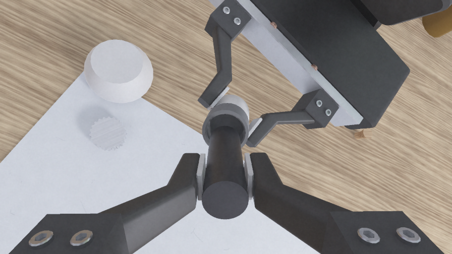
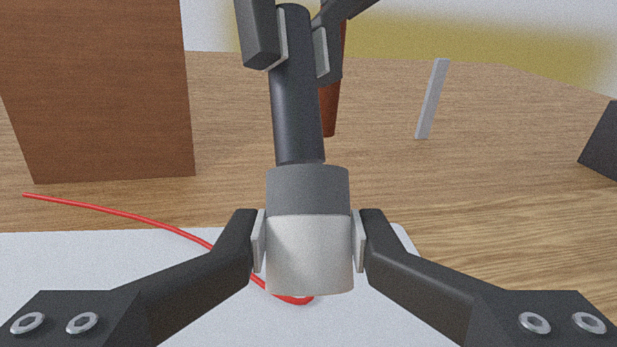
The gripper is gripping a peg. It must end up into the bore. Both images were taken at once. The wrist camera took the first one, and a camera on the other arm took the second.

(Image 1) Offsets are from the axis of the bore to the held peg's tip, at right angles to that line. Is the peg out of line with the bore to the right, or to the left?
right
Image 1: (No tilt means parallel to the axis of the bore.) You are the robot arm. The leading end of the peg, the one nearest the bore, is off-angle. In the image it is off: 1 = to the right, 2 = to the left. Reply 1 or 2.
2
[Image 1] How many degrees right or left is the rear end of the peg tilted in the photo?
6° right.
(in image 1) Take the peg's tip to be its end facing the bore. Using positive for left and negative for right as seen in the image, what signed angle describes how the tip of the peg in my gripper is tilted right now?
6°
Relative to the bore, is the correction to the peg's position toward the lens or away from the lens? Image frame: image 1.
Toward the lens
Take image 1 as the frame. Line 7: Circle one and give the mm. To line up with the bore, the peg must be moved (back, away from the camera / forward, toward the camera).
Forward, toward the camera, 2 mm
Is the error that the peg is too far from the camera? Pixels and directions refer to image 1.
Yes
